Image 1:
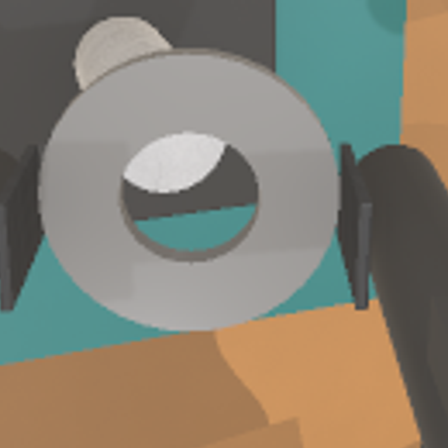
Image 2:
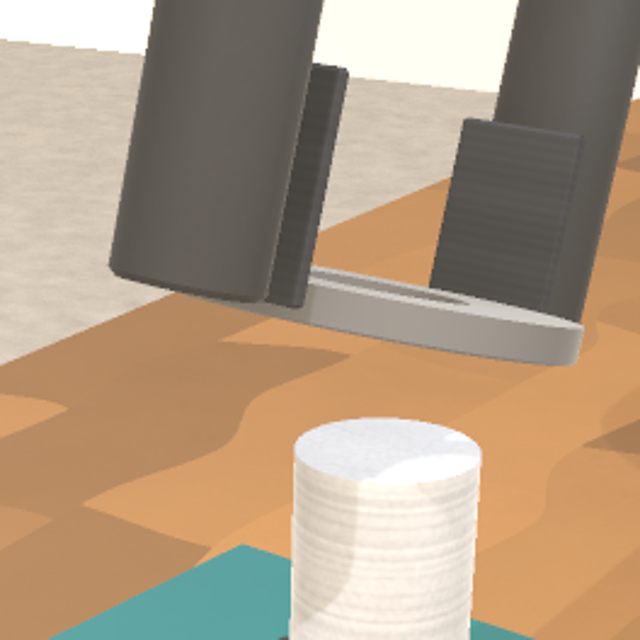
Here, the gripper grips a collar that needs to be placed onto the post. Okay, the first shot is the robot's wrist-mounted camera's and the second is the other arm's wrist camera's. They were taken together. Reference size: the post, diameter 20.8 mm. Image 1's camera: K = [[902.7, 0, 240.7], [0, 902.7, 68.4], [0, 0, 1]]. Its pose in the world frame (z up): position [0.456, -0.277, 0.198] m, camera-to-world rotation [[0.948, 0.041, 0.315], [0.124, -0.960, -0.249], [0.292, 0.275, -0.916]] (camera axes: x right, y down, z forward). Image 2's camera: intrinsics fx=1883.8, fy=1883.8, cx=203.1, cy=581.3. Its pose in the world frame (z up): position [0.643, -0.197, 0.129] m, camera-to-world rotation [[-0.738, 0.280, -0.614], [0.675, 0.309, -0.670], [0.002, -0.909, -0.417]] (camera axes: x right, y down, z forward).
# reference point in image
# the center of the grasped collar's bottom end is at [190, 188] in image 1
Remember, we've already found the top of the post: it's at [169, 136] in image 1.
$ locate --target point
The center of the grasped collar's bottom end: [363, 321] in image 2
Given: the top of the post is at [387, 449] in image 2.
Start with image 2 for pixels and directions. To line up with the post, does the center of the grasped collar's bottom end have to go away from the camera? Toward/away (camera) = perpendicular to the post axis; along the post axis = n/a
no

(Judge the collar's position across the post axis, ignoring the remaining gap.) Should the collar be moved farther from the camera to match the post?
No

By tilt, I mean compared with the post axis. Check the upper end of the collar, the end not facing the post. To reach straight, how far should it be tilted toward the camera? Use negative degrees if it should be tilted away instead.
13°

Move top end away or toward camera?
toward
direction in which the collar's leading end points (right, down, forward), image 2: [-0.18, 0.96, 0.21]
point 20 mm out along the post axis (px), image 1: [198, 181]

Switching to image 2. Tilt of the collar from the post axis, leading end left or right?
left

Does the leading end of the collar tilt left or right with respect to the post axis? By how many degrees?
left, 9°
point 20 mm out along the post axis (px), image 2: [395, 274]
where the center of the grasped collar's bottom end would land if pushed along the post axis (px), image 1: [171, 156]
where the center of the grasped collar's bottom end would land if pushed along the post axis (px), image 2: [359, 442]

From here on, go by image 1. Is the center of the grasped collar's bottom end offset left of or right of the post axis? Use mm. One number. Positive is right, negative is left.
0

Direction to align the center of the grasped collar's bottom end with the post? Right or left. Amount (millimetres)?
0 mm

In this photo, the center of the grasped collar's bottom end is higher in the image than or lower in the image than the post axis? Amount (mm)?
lower, 4 mm
